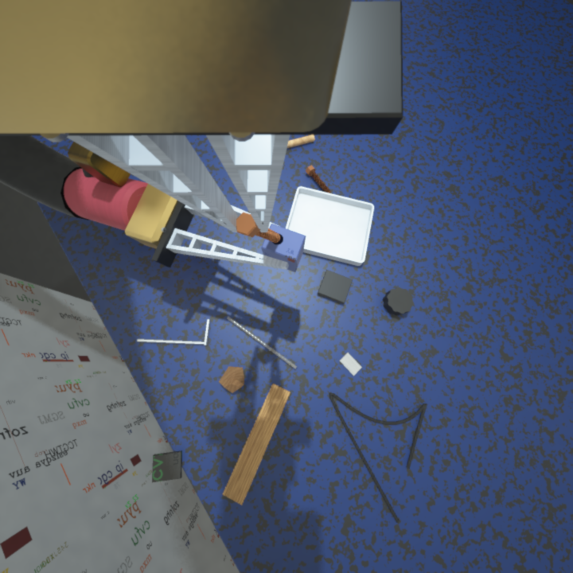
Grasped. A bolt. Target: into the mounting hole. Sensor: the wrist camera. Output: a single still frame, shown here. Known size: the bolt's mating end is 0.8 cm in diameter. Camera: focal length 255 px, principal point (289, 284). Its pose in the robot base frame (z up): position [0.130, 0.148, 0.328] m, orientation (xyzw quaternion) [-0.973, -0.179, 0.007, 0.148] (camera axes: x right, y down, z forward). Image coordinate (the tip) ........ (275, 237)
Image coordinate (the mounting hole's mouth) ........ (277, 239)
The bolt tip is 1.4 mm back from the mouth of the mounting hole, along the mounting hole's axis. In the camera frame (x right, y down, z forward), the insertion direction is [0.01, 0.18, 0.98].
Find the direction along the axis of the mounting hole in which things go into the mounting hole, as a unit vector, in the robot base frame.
[0.00, 0.13, -0.99]

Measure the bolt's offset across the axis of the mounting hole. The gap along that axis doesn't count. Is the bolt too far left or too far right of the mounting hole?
left

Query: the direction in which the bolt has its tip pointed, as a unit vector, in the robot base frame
[0.21, 0.39, -0.90]

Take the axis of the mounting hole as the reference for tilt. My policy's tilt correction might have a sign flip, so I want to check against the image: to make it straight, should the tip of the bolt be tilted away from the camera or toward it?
The tip should be tilted toward the camera.

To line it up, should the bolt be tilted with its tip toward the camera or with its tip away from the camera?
Tilt it 8° with its tip toward the camera.

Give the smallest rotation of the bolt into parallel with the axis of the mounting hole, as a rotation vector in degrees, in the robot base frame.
[-16, 12, 1]

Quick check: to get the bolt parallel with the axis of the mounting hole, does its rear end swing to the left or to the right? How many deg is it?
18 degrees right

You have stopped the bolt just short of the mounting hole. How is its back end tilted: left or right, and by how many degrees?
Left, 18°

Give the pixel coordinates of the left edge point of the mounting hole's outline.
(271, 240)

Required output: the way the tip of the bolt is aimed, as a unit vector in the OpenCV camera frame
[0.30, -0.02, 0.96]

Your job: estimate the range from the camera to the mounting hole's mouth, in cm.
20.4 cm

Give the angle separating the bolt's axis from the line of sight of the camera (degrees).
22

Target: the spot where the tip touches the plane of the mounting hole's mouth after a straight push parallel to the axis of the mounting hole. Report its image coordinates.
(275, 238)

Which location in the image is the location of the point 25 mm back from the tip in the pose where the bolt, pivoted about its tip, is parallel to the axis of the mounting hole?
(273, 224)
